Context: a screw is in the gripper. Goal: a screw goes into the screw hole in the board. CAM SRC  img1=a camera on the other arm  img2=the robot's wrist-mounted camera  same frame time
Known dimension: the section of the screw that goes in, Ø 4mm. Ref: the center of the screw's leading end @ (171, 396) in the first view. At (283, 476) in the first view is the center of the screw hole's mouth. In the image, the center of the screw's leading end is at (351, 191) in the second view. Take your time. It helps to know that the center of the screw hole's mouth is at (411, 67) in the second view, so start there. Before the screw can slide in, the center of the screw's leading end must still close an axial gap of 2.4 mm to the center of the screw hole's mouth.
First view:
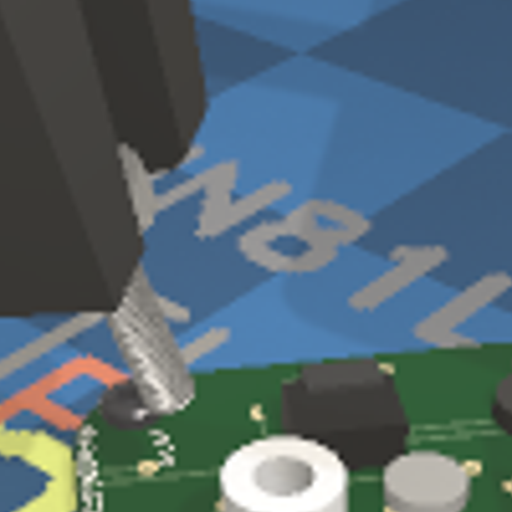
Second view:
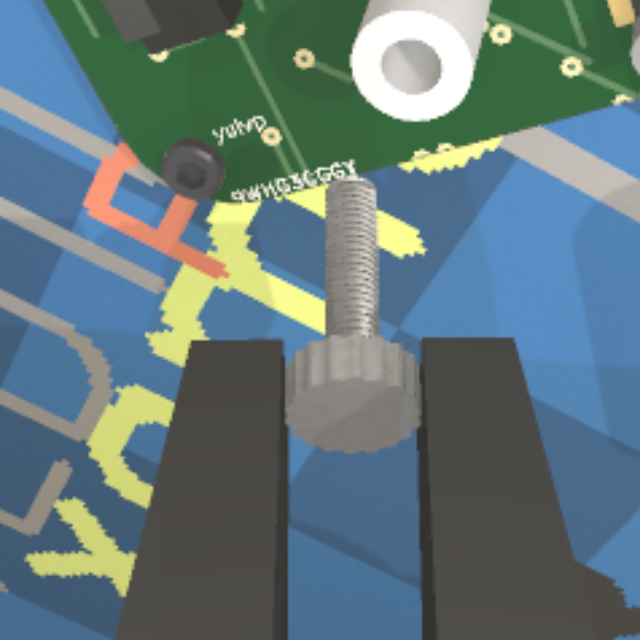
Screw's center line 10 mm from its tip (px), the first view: (125, 297)
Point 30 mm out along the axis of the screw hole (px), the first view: (281, 104)
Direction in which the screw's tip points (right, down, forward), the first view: [0.29, 0.79, 0.55]
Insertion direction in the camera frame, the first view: [0.01, 0.88, 0.47]
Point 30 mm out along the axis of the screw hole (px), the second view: (333, 324)
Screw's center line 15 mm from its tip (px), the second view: (352, 352)
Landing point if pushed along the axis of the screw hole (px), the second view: (356, 174)
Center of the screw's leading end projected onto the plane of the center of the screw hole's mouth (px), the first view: (172, 423)
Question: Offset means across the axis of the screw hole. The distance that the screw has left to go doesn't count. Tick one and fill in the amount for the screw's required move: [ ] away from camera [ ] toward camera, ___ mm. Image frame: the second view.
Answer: Toward camera, 10.3 mm
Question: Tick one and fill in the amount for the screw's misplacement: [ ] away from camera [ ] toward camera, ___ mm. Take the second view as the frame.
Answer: Away from camera, 10.3 mm
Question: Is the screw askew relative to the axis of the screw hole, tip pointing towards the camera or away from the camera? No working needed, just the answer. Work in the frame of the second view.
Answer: Towards
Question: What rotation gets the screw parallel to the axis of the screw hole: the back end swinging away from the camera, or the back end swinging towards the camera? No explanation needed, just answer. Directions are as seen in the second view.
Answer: Towards
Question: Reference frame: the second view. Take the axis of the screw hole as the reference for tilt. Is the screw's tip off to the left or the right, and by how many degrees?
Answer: The left, 14°
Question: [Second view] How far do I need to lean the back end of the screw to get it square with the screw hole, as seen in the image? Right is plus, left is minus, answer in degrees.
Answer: -14°
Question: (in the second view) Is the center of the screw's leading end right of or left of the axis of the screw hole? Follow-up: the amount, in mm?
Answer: 1.5 mm left
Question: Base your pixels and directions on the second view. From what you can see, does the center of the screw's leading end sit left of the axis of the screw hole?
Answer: Yes
